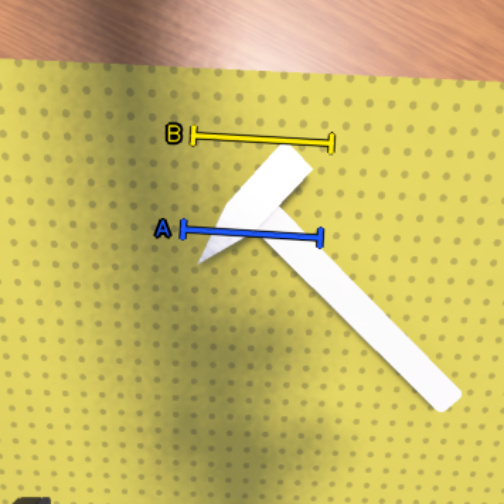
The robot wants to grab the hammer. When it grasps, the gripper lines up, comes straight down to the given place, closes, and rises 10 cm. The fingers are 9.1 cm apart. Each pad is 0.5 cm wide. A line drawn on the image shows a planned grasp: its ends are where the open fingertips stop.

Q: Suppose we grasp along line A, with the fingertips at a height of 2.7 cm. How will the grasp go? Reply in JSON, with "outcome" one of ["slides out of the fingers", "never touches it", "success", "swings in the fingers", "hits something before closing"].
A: {"outcome": "never touches it"}
